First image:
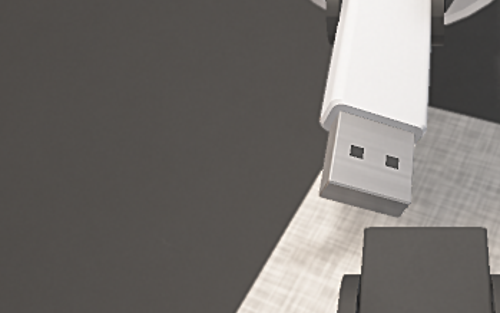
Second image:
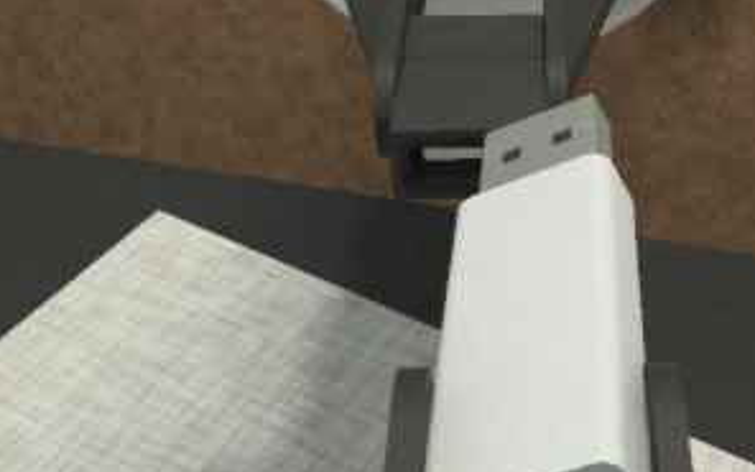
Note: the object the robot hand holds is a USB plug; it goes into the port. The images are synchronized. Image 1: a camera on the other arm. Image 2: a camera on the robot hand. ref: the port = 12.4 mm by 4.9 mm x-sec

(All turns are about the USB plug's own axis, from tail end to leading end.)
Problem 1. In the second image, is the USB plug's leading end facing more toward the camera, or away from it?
away
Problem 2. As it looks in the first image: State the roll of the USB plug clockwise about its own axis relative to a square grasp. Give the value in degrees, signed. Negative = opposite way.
24.6
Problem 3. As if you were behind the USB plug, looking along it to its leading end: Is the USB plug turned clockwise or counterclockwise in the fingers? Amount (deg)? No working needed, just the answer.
24.6 degrees counterclockwise
